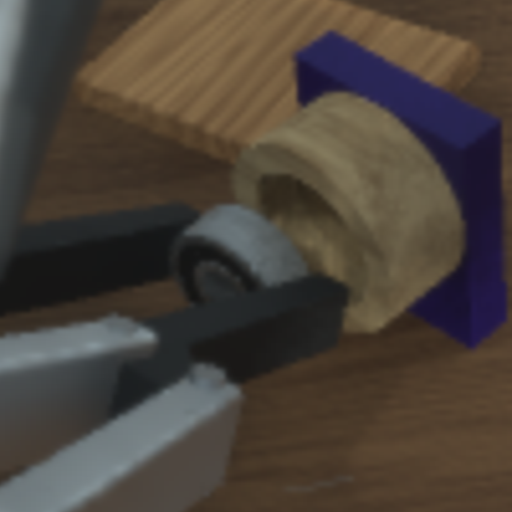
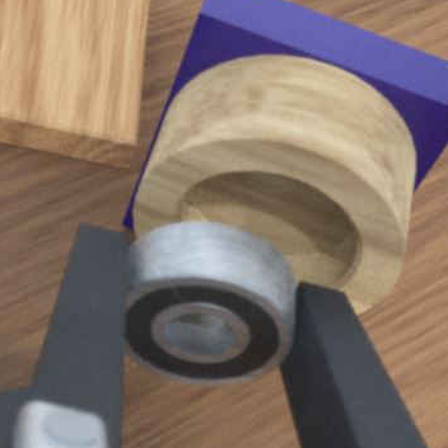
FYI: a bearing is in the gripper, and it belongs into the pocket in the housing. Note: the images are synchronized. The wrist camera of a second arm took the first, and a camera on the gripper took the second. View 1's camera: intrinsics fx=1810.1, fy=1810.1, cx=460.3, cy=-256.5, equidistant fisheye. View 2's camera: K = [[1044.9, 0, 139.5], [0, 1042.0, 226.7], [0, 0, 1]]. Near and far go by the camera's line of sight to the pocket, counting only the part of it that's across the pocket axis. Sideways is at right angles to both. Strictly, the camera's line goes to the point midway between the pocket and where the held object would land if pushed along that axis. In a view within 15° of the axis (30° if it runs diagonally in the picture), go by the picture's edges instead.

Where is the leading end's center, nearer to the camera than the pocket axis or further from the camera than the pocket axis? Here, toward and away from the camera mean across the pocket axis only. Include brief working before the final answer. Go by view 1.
View 1: leading end at (257, 263), pocket at (310, 240)
View 2: leading end at (206, 282), pocket at (264, 241)
Let g be the gap along the axis, d the offset away from view 1's camera, and s the offset downward in view 1
s ≈ -1.9 mm
In view 1 it looks 9.0 mm out along the axis: 0.88 g + 0.47 d = 9.0
In view 2 it looks -6.0 mm across the axis (right is positive): -0.75 d + 0.66 s = -6.0
Solving: g = 6.8 mm, d = 6.3 mm
=> further
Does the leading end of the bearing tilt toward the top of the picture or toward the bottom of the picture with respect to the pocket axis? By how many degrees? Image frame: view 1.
up, 4°
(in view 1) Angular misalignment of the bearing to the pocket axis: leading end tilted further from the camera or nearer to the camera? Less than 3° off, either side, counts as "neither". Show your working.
If it were straight, the bearing would be seen about 64° from end-on
It's seen about 58° from end-on
Its tail end leans 64 - 58 = 6° nearer to the camera, so its leading end points further from the camera
=> further
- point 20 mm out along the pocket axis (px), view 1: (218, 308)
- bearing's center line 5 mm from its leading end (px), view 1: (237, 281)
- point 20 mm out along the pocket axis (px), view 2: (234, 363)
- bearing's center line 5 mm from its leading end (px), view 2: (202, 312)
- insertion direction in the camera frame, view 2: [0.26, -0.72, 0.65]
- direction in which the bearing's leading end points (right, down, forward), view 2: [0.13, -0.73, 0.67]
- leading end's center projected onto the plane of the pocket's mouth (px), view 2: (217, 243)
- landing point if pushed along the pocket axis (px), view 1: (288, 241)
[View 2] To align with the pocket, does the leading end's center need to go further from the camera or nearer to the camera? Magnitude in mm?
nearer, 2.9 mm
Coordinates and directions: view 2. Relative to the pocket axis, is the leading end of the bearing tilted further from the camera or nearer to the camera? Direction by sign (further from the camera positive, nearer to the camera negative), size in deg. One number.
1
